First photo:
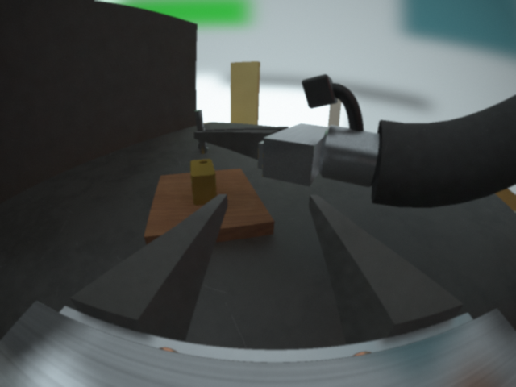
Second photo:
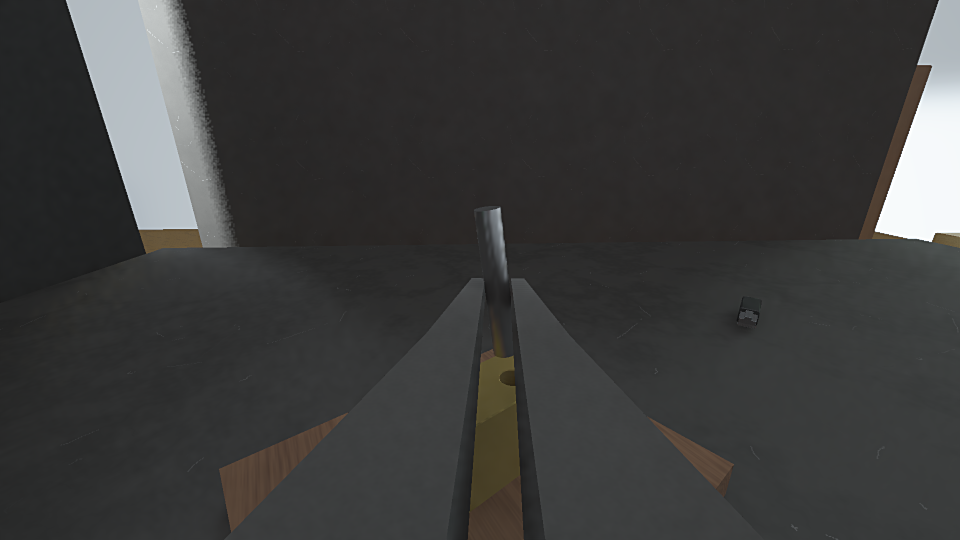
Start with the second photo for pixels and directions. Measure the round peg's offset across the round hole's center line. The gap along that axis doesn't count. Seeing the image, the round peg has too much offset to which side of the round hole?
The left
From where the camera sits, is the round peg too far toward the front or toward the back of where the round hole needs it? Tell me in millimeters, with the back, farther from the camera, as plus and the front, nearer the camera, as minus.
-4.5 mm
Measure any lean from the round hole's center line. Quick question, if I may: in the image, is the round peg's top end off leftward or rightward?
It is off 7° leftward.
